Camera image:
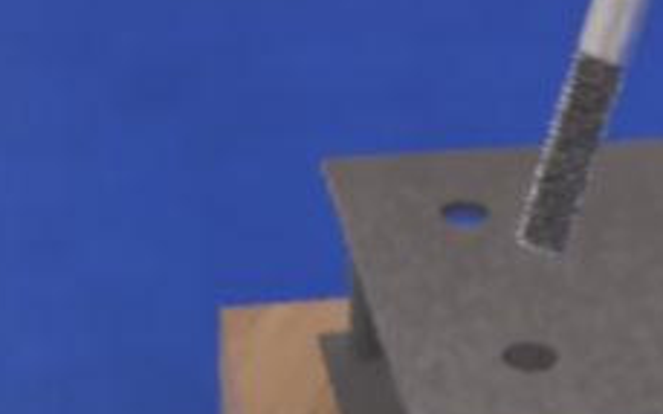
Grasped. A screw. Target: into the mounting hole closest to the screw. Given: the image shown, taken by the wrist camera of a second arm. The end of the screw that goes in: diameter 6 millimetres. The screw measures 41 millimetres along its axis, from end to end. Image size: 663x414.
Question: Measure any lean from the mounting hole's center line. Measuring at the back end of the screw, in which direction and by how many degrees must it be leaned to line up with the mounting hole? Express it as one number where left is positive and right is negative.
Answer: +14.8°
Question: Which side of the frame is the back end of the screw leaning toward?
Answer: Right
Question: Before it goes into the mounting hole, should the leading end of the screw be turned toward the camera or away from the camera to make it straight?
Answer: away
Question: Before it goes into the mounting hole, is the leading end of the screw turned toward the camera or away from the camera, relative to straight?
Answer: toward
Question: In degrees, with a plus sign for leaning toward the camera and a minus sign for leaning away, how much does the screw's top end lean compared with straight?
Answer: -15.1°
